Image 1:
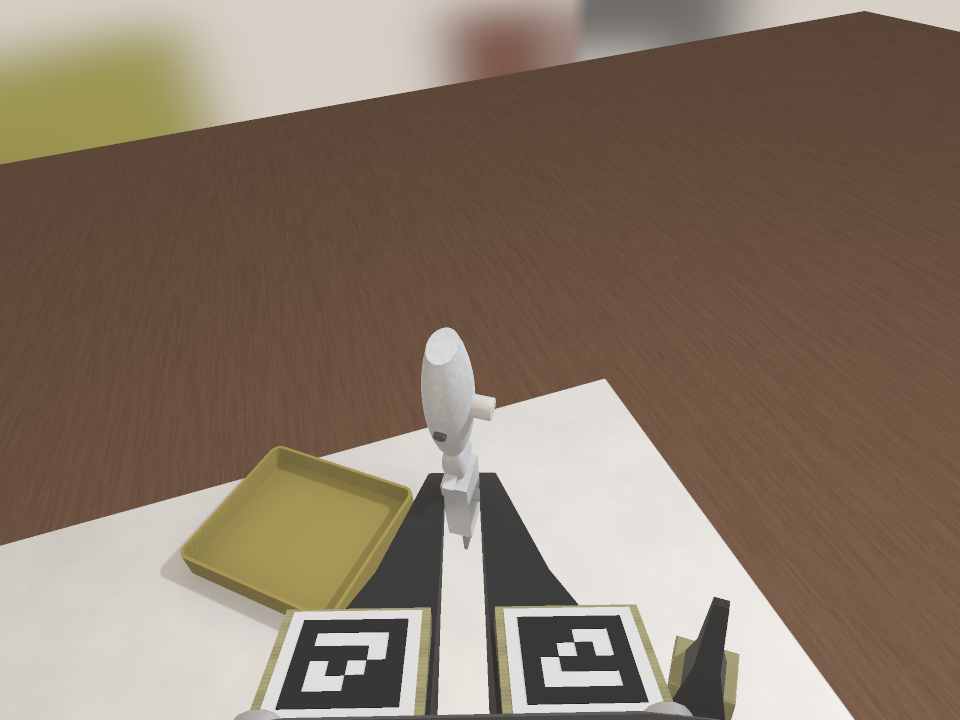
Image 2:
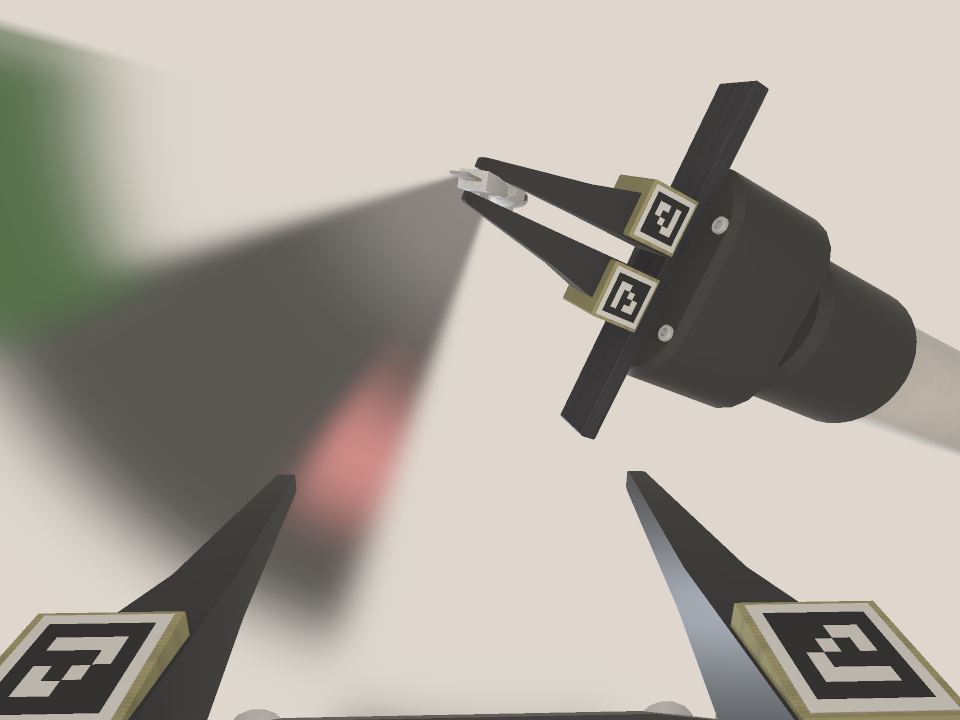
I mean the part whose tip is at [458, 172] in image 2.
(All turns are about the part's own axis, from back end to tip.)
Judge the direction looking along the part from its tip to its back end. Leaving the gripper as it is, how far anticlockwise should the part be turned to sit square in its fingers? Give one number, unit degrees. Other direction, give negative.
-15.5

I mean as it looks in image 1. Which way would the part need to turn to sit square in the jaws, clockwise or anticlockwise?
Anticlockwise

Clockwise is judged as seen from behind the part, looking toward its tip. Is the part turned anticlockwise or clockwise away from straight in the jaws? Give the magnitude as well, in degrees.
15.5 degrees clockwise

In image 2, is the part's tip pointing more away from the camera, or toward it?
Toward

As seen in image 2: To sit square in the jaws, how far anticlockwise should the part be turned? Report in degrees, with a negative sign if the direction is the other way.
-15.5
